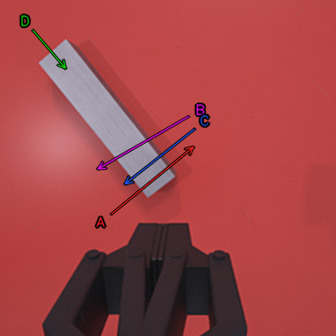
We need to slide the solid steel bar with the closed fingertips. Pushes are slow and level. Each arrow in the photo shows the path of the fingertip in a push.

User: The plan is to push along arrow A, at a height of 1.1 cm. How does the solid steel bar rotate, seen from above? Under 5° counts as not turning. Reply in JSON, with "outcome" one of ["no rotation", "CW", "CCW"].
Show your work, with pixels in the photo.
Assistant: The push goes from (111, 214) to (193, 147).
In the photo, it goes mostly right.
The center of mass is at (112, 120).
The push's line passes below the center of mass.
Pushing right, below the center of mass, turns it counterclockwise.
Answer: {"outcome": "CCW"}
